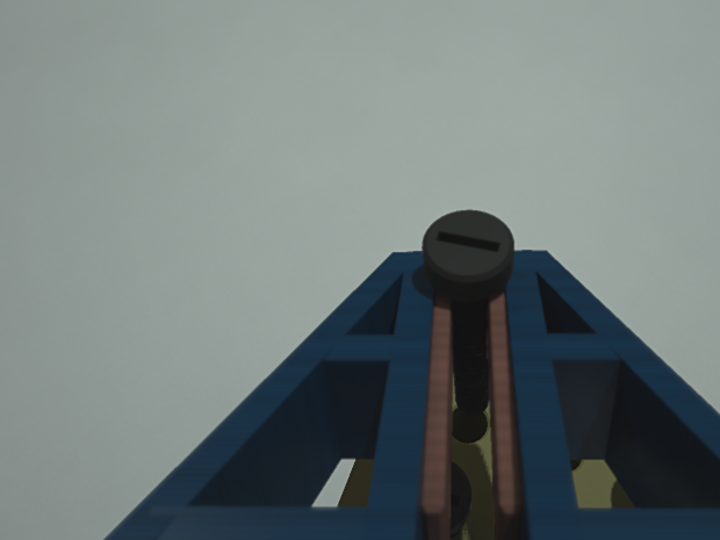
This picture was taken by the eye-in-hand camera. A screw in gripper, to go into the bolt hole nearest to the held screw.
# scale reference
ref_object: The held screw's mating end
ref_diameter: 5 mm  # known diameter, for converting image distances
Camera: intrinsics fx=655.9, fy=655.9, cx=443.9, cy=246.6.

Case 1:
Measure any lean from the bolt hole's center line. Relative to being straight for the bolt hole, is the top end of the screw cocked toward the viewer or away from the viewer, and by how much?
Away from the viewer, 2.8°
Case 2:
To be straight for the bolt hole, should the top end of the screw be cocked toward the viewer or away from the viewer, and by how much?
Toward the viewer, 2.8°
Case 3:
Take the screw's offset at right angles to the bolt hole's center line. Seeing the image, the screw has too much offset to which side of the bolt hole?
The right
